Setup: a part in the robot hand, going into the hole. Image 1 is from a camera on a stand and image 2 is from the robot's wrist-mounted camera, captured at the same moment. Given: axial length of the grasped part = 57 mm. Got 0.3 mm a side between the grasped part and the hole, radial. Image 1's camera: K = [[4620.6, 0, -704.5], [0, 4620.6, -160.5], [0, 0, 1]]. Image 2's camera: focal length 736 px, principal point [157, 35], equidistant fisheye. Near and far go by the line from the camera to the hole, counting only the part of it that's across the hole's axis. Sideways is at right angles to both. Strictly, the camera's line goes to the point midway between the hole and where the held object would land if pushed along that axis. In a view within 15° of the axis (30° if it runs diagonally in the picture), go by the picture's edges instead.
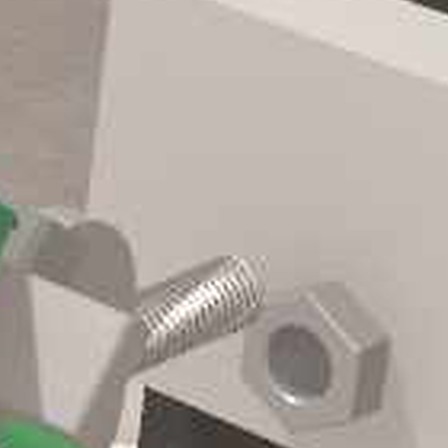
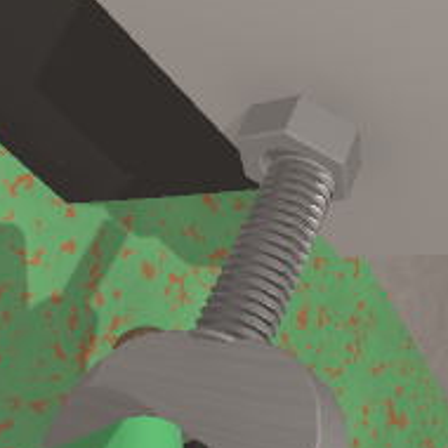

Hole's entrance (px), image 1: [297, 364]
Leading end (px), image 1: [235, 291]
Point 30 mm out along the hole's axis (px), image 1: [160, 424]
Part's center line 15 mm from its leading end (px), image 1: [166, 319]
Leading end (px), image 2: [303, 174]
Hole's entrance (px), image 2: [291, 171]
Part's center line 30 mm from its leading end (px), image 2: [216, 369]
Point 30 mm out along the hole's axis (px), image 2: [214, 339]
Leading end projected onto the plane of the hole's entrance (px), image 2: [319, 137]
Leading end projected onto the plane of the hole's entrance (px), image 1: [265, 278]
